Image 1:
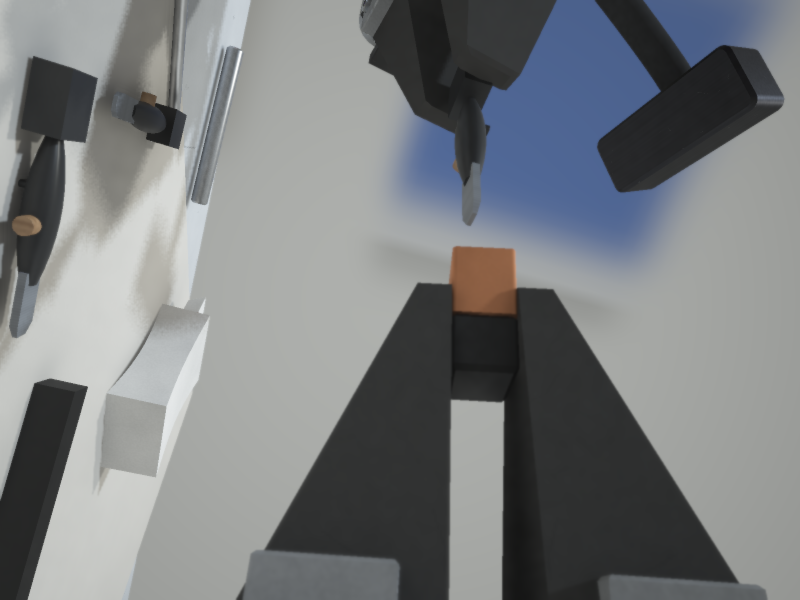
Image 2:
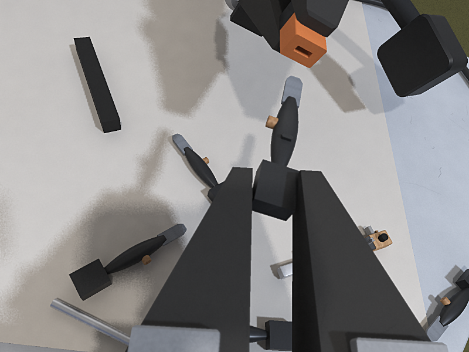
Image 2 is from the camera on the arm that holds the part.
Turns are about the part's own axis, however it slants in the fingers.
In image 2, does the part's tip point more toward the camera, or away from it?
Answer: Away
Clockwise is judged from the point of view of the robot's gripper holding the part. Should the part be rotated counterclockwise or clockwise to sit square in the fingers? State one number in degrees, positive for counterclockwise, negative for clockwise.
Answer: 13
